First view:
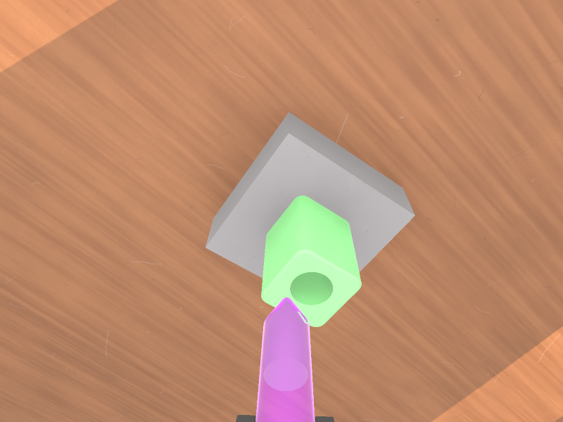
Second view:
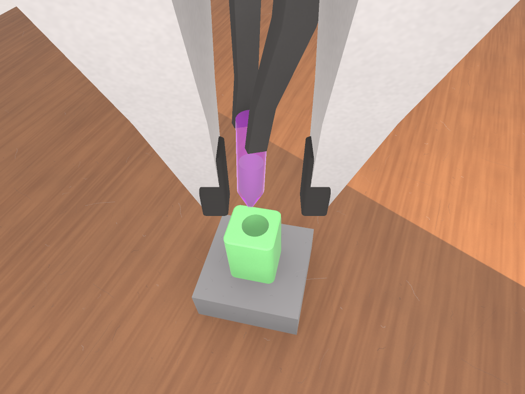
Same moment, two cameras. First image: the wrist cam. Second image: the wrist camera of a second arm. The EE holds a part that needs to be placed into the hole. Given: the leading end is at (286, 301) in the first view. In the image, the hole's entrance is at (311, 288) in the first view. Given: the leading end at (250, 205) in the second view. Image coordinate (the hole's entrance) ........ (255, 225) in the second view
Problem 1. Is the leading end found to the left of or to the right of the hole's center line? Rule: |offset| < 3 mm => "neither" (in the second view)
neither
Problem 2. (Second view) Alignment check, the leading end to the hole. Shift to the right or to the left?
Right
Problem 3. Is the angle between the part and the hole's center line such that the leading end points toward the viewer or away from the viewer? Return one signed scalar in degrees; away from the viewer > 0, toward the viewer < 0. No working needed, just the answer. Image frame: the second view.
-1.3
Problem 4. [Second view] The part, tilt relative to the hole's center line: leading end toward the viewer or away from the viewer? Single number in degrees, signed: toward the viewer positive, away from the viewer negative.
+1.3
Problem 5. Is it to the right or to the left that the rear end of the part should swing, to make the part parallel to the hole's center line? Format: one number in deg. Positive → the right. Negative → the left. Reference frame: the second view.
-4.5
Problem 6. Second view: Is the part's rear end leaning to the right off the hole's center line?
Yes
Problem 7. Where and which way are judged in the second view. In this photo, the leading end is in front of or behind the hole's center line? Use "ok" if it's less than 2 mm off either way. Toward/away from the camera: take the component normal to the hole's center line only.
Behind
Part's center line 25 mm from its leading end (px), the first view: (286, 346)
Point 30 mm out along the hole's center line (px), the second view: (252, 195)
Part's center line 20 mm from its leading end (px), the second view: (250, 183)
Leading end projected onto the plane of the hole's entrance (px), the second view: (251, 213)
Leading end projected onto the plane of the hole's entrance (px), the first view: (286, 287)
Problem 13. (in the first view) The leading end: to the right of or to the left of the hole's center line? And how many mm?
Left, 10.1 mm
